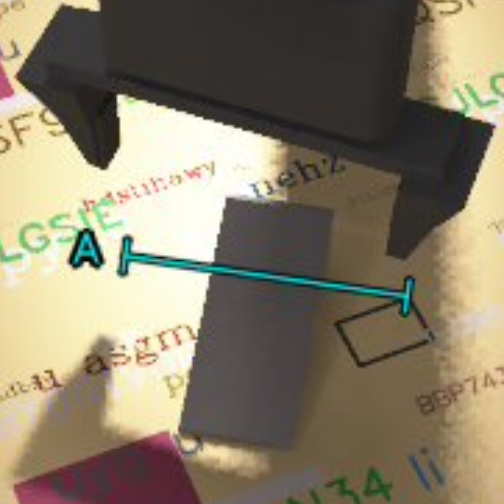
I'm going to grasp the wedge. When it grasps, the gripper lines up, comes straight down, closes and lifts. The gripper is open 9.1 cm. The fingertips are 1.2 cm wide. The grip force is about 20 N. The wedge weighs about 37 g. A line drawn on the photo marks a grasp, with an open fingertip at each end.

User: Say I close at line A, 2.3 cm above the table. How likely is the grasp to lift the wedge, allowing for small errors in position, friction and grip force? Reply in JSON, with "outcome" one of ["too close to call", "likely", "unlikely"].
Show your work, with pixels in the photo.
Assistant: Open fingertips: (125, 255) and (407, 296)
Way in: clear.
Between the pads: nothing. They close 0.3 cm short of it.
Answer: {"outcome": "unlikely"}
